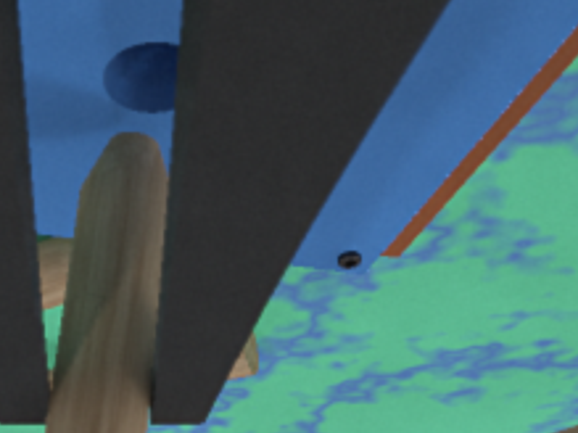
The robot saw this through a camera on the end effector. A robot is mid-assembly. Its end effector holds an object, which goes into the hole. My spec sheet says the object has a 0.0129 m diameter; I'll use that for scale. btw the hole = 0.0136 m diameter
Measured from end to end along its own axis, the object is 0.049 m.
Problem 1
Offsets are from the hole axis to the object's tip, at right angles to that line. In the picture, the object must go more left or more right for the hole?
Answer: More right

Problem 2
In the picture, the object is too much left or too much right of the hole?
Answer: Too much left

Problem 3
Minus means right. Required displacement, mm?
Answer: -2.9 mm

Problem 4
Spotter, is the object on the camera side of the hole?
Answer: No

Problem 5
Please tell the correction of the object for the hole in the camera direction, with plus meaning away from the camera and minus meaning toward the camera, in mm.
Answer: -7.7 mm

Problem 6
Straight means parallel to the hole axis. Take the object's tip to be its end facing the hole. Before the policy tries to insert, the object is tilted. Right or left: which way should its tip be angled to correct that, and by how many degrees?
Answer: Left, 7 degrees

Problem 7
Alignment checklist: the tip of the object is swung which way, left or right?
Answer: right

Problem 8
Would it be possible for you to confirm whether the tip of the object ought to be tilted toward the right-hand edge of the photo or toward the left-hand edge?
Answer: It ought to be tilted toward the left-hand edge.

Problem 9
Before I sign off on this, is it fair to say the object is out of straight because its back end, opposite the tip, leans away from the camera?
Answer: Yes
